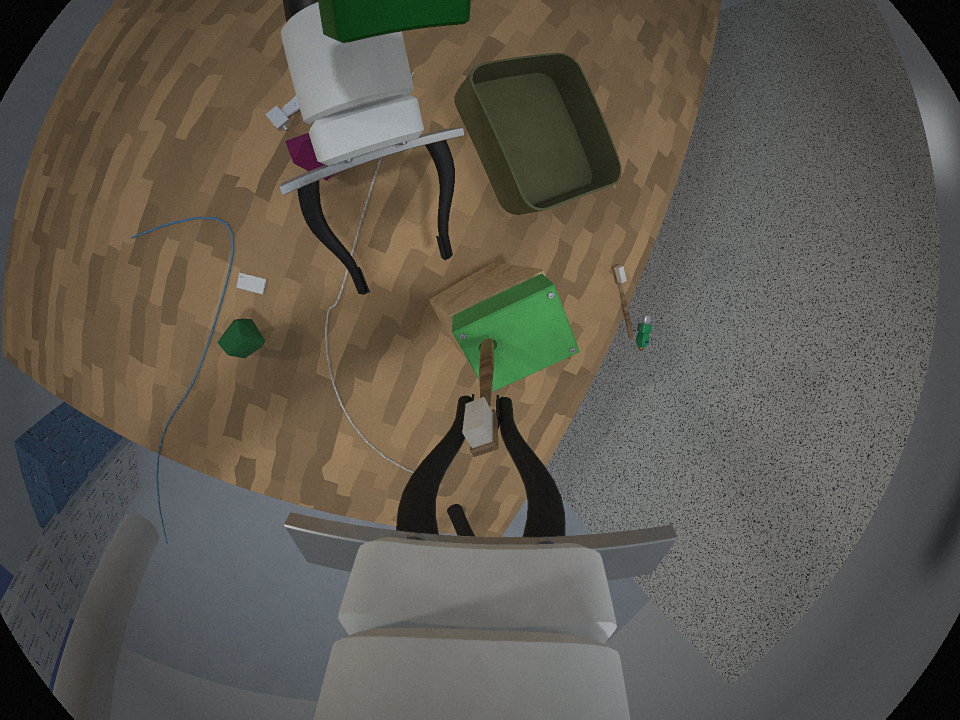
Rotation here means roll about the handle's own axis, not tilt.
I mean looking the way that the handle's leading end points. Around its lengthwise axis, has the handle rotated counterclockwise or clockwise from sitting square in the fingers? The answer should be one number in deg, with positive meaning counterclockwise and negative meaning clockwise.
26
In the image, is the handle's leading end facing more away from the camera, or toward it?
Away
